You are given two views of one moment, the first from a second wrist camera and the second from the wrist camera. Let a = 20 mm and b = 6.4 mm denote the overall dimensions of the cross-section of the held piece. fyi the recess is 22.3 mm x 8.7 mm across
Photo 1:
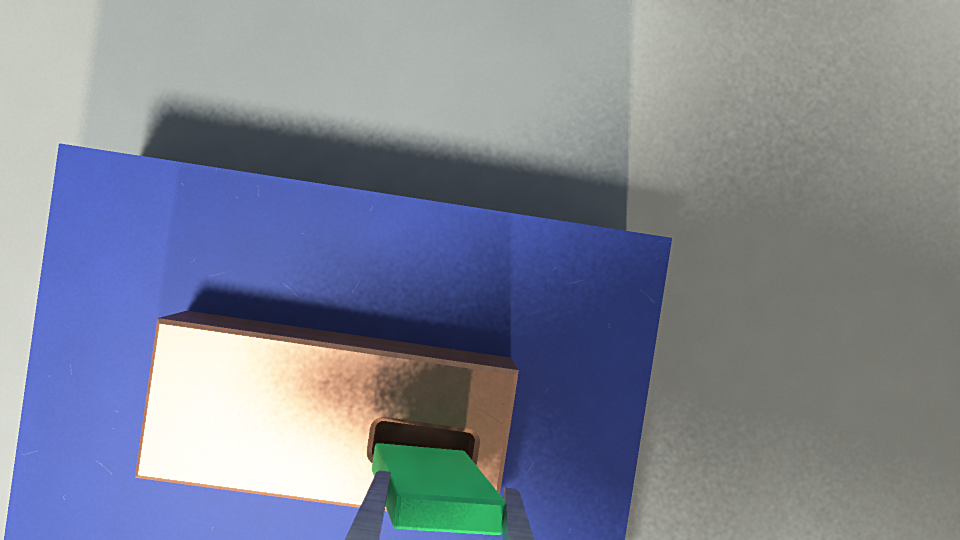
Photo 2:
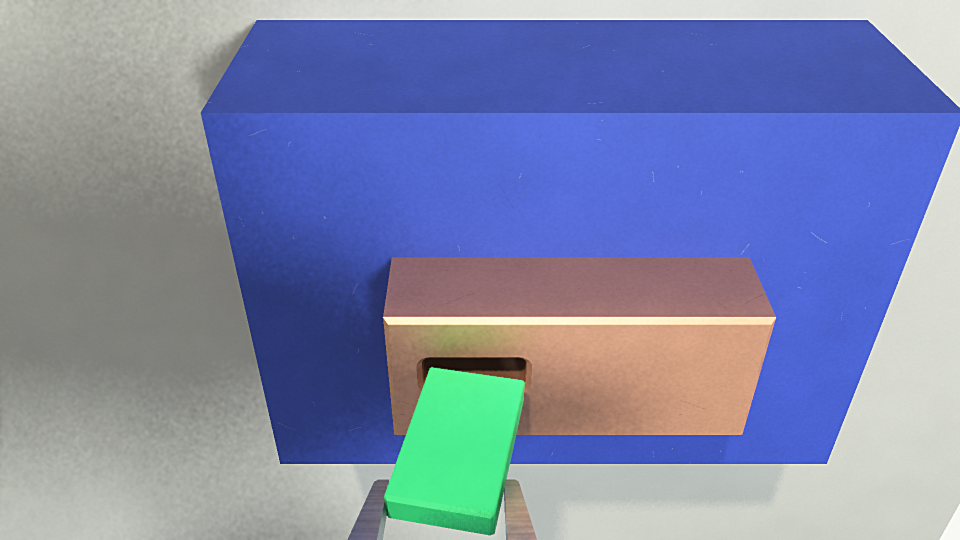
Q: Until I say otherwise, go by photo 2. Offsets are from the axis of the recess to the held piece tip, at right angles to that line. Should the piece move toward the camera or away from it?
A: away
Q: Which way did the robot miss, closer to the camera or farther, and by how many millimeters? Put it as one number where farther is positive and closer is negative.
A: -2.0 mm
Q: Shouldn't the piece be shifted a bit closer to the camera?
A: No
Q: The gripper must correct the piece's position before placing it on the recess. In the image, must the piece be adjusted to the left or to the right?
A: To the left
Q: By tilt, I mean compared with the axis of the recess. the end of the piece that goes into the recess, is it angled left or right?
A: right
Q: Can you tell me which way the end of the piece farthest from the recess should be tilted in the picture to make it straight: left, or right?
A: Right
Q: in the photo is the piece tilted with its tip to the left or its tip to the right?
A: right
